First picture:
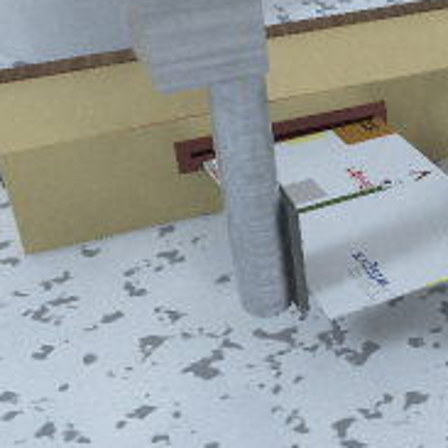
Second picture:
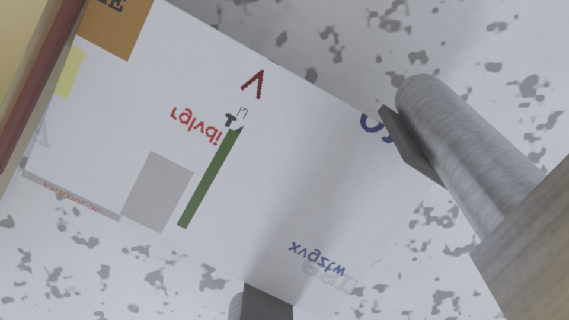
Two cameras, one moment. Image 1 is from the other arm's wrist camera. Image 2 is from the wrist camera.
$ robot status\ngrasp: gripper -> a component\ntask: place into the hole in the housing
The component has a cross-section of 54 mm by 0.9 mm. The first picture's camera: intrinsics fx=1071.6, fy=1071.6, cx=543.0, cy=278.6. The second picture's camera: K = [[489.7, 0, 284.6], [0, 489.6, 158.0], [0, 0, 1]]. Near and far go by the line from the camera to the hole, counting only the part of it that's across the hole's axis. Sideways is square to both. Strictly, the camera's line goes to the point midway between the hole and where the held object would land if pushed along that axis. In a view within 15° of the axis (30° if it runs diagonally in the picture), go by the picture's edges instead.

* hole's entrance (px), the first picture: (286, 137)
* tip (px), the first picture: (294, 140)
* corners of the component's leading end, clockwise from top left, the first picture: (207, 160), (374, 118), (374, 121), (207, 163)
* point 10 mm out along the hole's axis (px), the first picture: (297, 152)
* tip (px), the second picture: (58, 79)
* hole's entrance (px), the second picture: (43, 75)
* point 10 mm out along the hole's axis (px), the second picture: (84, 100)
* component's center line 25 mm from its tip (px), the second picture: (162, 132)
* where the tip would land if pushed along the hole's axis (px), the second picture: (44, 71)
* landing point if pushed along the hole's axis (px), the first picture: (290, 135)

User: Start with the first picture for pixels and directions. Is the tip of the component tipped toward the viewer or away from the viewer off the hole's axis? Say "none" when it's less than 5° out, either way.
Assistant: none

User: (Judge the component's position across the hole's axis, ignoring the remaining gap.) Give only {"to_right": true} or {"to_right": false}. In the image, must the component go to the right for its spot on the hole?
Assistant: {"to_right": false}

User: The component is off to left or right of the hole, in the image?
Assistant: Right

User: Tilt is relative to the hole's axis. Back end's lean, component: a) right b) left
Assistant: a

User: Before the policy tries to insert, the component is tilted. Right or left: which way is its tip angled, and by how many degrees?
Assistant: Left, 5 degrees
